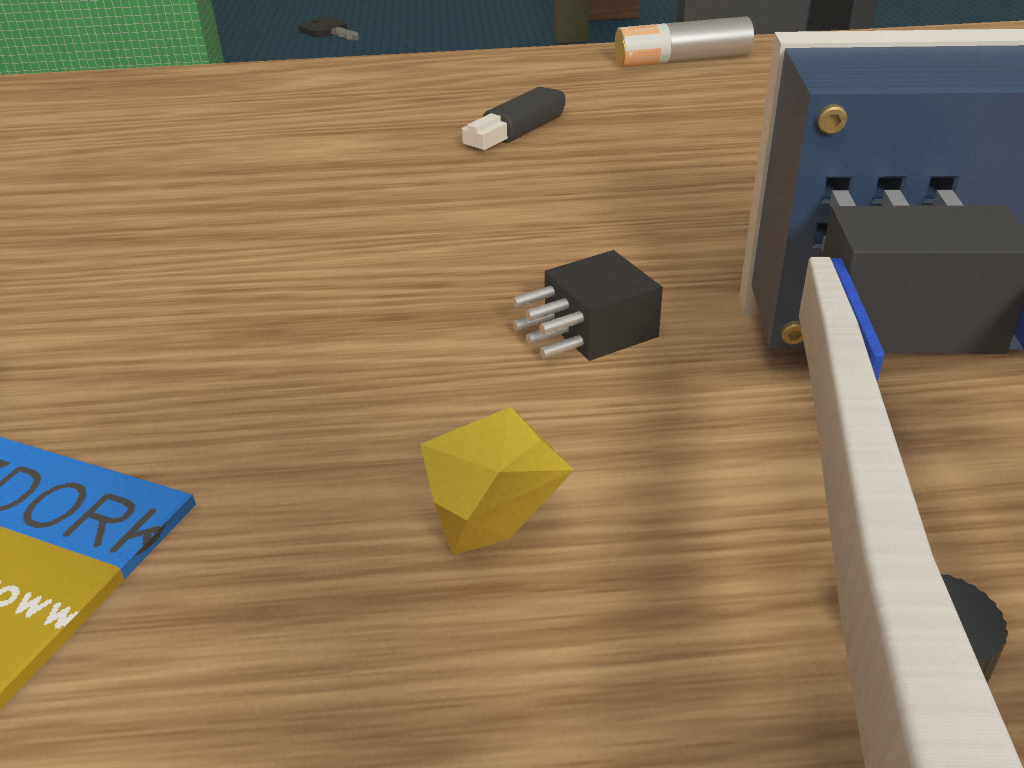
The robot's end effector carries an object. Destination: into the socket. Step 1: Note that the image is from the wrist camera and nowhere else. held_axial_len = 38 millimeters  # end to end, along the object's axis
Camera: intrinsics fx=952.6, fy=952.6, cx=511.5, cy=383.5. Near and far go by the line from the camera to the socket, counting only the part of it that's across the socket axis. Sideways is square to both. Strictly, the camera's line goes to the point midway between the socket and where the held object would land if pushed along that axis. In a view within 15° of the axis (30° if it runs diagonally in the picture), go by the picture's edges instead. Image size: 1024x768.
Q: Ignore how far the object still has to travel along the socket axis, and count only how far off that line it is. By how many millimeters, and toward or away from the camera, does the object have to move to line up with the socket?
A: 1 mm toward the camera.
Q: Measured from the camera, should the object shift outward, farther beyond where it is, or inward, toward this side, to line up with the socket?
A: Inward
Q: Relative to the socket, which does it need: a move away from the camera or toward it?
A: toward
